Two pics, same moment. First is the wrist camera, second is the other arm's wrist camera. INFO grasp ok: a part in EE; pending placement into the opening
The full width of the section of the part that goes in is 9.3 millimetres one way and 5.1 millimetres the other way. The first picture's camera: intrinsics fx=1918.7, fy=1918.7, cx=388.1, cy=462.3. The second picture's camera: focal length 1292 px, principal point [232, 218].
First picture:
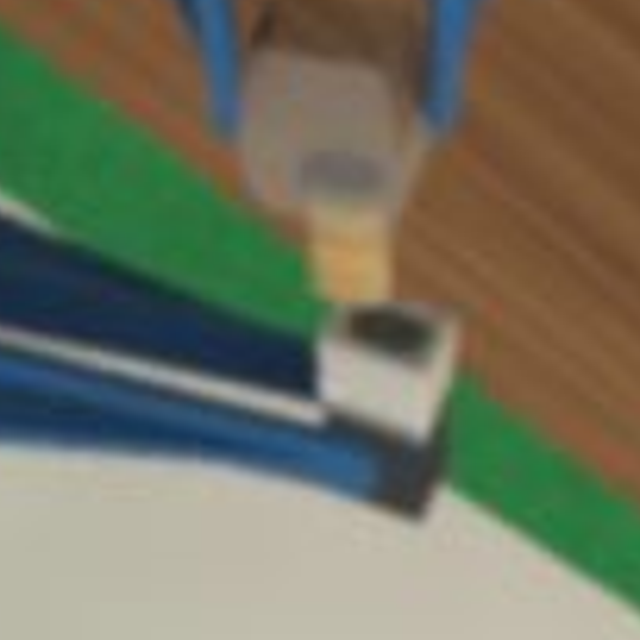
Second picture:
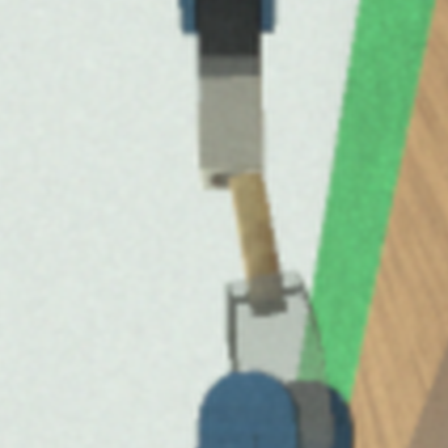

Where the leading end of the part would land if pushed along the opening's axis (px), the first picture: [351, 294]
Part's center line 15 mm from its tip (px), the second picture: [264, 282]
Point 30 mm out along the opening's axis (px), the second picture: [235, 383]
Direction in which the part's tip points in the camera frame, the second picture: [-0.16, -0.94, 0.31]
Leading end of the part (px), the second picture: [247, 183]
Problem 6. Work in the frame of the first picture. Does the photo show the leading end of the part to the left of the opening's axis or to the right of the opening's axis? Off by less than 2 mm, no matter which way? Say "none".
Left
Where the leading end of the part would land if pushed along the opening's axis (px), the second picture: [247, 170]
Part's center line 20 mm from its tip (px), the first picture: [340, 162]
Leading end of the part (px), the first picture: [351, 286]
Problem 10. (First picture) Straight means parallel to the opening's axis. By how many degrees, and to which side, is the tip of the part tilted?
2° to the right
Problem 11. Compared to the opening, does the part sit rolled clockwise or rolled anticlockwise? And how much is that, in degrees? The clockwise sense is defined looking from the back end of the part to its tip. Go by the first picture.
4° anticlockwise
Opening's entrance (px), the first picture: [386, 325]
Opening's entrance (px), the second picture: [231, 180]
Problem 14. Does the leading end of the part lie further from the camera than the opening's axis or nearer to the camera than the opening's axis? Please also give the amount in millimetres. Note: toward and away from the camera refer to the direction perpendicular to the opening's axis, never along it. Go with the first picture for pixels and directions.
4.2 mm further
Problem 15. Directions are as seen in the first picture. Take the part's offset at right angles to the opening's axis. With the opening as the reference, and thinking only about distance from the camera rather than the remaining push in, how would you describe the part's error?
Further from the camera than the target
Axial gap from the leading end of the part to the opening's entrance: 1.8 mm
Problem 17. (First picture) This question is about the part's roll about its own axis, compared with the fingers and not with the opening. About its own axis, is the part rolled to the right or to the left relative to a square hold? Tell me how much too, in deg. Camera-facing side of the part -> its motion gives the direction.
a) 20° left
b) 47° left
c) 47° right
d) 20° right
a
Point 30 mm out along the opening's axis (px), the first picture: [386, 175]
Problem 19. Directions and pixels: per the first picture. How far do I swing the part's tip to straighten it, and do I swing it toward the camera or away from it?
10°, away from the camera
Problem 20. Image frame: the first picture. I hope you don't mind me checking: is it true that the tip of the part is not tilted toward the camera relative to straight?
No
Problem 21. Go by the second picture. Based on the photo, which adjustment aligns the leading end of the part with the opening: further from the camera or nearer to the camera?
Further
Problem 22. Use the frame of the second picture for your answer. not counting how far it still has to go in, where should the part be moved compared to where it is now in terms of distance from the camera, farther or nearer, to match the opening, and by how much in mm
farther, 5.3 mm
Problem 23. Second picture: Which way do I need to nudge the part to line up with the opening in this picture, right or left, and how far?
Left, 2.4 mm
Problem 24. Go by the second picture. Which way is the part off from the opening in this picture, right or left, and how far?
Right, 2.4 mm
